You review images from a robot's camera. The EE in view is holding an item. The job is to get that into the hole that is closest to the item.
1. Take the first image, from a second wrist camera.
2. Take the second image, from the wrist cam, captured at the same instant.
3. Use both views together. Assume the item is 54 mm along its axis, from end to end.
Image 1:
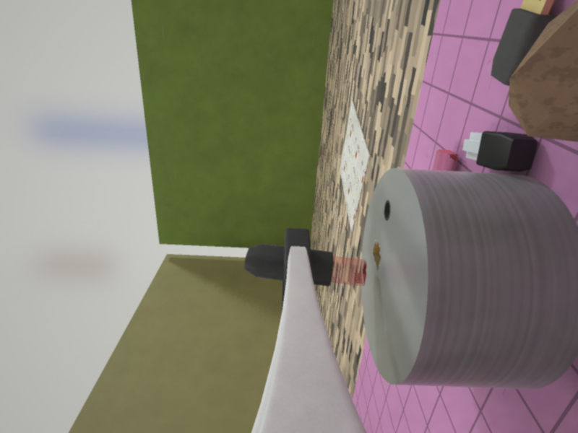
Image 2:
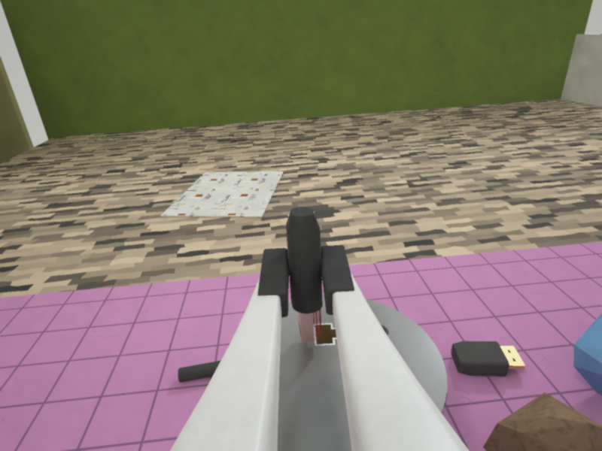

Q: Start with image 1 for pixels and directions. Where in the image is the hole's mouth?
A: (376, 255)

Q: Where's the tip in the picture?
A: (364, 272)

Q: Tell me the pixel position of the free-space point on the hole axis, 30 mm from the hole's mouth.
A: (310, 252)

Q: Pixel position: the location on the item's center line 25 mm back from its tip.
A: (309, 266)

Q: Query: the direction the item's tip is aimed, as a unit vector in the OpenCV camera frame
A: [0.99, 0.11, -0.06]

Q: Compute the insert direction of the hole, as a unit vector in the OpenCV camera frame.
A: [1.00, 0.05, 0.03]

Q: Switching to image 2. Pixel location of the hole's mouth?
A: (323, 334)

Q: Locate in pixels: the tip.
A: (308, 333)

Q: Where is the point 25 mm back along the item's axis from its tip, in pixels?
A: (305, 280)

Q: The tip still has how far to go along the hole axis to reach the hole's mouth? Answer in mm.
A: 5.2 mm

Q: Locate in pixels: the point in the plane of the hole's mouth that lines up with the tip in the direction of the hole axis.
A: (308, 342)

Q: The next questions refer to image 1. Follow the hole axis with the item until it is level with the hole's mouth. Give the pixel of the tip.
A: (375, 273)

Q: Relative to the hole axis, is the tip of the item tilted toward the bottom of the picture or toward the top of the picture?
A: Down

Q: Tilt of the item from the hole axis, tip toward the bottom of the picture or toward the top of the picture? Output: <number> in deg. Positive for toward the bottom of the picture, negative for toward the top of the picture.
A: 4.3

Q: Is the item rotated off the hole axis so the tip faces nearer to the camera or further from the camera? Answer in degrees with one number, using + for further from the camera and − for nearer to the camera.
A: -5.0

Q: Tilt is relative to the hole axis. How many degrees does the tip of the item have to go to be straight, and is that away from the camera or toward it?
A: 5.0°, away from the camera

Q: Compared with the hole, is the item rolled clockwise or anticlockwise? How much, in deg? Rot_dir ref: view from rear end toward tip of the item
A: 6.0 deg anticlockwise

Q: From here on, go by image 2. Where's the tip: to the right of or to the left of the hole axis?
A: Left

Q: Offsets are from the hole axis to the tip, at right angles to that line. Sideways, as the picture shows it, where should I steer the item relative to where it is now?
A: Further right

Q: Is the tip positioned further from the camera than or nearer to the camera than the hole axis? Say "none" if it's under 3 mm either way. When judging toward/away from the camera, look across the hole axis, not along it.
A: Nearer

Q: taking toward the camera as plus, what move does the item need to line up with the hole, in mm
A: -4.7 mm
